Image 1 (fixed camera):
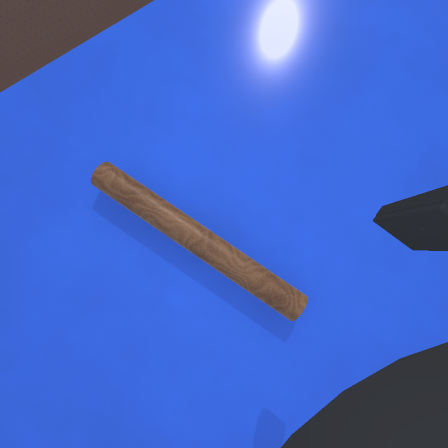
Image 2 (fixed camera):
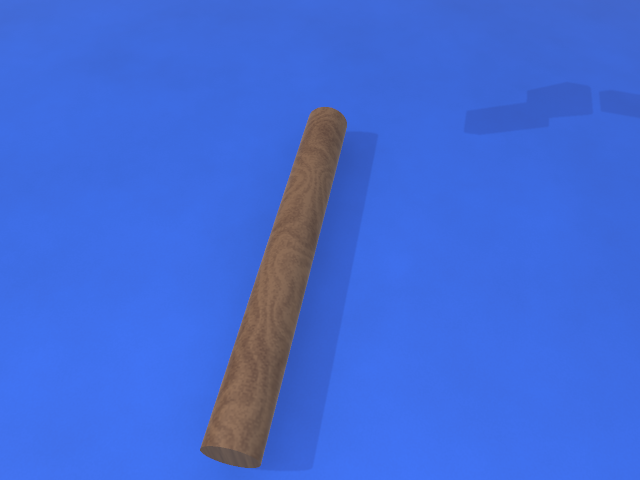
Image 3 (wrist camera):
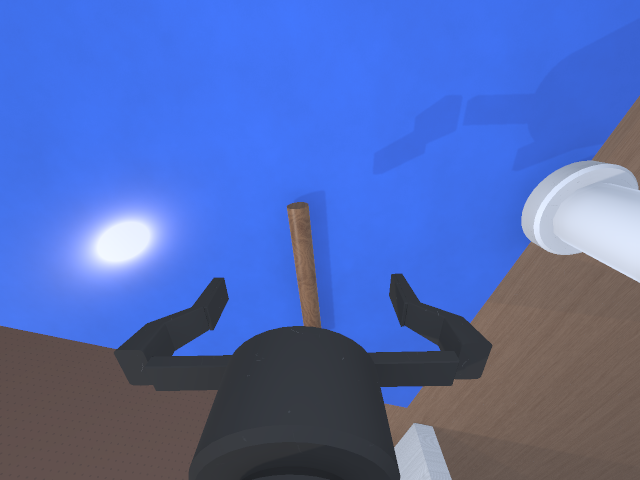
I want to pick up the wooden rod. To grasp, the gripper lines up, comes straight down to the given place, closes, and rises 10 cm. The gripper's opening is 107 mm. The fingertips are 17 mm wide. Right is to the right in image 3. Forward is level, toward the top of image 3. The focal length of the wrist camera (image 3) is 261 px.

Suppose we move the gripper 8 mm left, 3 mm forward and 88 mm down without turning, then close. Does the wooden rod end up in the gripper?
No

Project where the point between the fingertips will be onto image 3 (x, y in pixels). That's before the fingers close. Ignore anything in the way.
(303, 228)

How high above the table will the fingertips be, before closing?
18 mm

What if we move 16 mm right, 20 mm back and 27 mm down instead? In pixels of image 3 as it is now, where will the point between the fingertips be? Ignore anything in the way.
(330, 287)

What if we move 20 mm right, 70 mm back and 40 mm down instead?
(333, 323)

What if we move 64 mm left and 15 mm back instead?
(214, 304)

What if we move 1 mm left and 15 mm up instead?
(305, 301)

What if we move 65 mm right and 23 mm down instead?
(397, 267)

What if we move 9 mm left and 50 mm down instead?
(299, 250)

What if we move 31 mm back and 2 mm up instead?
(308, 325)

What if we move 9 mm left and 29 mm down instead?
(298, 263)
